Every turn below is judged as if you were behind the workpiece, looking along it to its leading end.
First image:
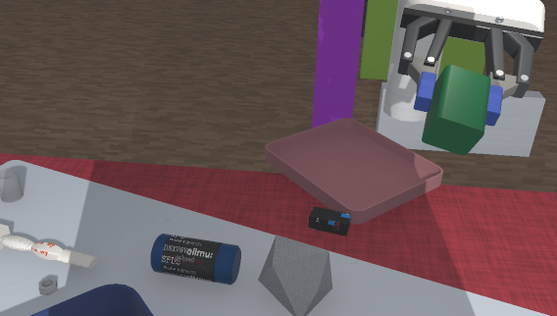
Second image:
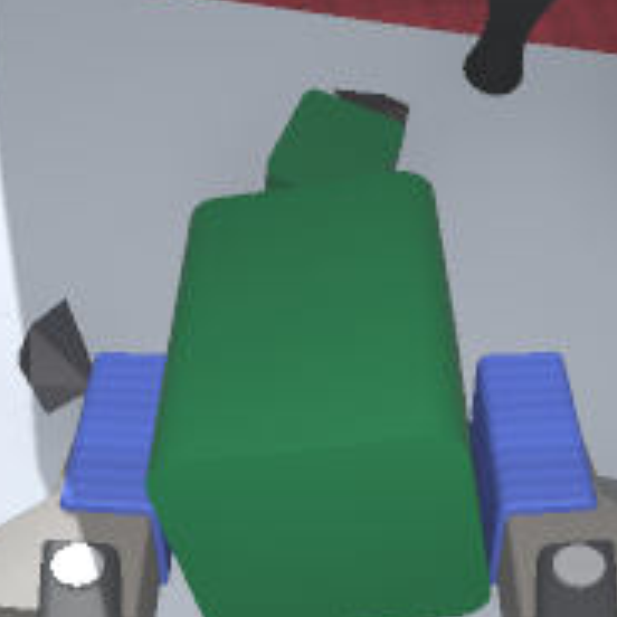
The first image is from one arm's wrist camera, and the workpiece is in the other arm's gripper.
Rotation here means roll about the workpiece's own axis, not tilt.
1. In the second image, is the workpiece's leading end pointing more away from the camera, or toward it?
away
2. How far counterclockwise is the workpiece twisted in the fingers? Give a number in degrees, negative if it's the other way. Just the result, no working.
+10
